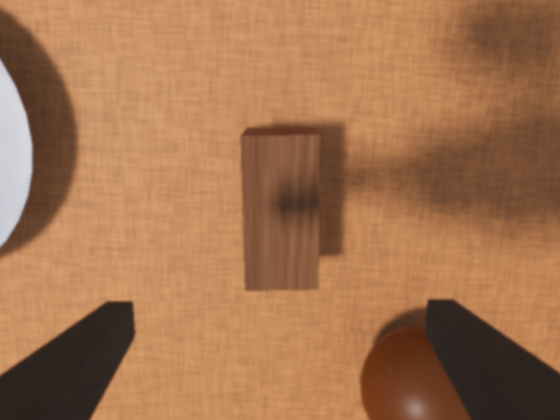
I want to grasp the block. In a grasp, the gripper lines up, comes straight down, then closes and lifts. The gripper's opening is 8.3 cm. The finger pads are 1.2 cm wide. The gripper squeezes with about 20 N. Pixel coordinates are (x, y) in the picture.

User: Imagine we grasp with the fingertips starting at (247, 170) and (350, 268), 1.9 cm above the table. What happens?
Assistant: A finger hits the block on the way in.
